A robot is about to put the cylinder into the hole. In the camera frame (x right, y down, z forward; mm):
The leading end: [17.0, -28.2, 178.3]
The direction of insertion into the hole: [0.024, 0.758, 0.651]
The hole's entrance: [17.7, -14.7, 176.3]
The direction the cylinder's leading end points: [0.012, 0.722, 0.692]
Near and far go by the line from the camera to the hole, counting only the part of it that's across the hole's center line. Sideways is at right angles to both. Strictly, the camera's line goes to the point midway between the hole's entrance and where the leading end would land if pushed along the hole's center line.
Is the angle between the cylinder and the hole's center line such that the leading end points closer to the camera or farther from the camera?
Farther
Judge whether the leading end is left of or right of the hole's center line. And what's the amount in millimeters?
Left, 1.5 mm
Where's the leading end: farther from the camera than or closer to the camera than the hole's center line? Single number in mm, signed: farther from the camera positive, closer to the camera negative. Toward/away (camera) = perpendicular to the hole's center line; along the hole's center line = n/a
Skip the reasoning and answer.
10.3
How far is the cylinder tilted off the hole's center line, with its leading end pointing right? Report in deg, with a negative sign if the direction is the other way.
-1.0
